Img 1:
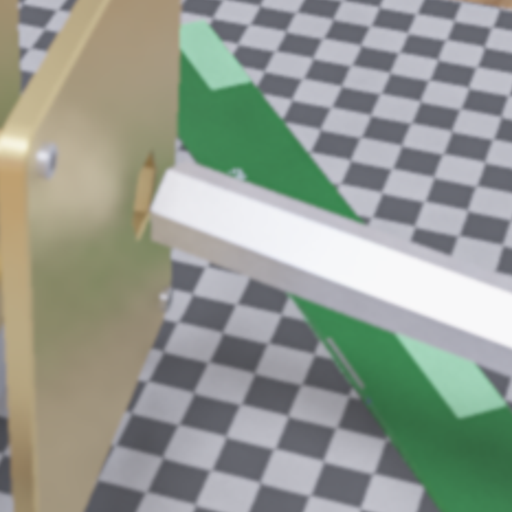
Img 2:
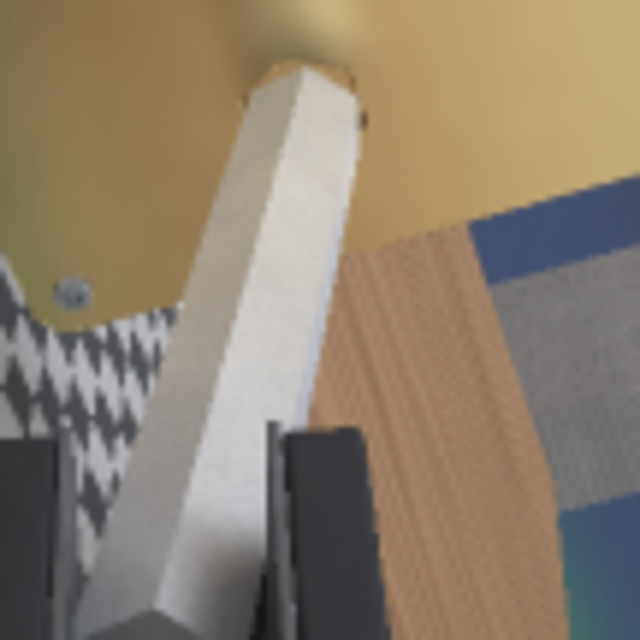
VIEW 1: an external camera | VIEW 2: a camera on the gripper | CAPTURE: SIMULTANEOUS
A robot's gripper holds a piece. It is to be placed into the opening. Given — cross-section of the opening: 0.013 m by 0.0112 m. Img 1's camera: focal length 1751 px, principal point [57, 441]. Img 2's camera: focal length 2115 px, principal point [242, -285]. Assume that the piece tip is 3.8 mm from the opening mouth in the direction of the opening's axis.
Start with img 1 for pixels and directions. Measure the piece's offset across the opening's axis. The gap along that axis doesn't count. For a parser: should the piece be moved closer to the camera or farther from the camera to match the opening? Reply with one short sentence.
It should be moved farther from the camera.

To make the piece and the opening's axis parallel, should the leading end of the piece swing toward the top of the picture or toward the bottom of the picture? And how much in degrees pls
Down, 10°

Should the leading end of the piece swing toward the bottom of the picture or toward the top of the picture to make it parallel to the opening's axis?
Down

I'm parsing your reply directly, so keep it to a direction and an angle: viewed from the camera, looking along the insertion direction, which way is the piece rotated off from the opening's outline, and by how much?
clockwise 20°

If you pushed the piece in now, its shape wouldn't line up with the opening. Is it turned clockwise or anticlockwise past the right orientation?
It's turned clockwise past it.

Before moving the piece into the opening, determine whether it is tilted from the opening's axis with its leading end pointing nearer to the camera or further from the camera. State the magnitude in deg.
Further, 8°

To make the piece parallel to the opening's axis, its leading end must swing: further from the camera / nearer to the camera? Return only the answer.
Nearer

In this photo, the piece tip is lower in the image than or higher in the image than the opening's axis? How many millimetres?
0 mm

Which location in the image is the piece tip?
[168, 200]

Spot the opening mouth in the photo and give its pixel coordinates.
[145, 194]

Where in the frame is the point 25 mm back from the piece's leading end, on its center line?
[328, 259]

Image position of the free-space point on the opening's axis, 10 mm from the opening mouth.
[212, 206]

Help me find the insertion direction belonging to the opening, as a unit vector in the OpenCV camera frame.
[-0.95, -0.20, 0.22]

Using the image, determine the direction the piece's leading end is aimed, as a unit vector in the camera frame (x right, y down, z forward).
[-0.87, -0.38, 0.33]

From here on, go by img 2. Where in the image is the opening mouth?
[302, 112]

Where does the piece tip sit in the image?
[304, 124]

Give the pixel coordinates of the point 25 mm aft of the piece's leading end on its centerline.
[275, 235]

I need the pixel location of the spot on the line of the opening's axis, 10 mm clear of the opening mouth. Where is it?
[304, 169]

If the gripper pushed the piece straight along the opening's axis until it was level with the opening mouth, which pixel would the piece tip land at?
[304, 103]

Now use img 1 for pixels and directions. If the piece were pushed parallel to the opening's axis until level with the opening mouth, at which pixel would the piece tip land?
[143, 195]

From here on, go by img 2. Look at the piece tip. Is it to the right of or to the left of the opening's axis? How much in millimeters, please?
0 mm
